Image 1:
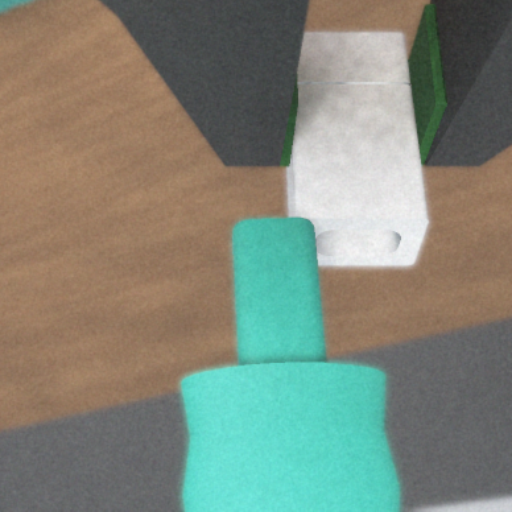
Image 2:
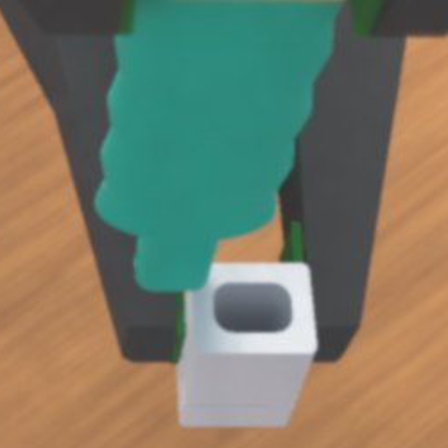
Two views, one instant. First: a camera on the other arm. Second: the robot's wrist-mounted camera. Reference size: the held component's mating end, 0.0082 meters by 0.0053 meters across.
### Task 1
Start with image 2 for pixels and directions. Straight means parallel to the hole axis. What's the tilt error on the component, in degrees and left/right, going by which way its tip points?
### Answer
2° left

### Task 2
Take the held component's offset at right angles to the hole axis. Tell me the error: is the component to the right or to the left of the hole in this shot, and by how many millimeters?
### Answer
To the left, 9.7 millimeters

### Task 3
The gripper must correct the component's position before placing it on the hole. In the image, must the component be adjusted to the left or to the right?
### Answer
To the right

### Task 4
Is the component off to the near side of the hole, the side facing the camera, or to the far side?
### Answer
far
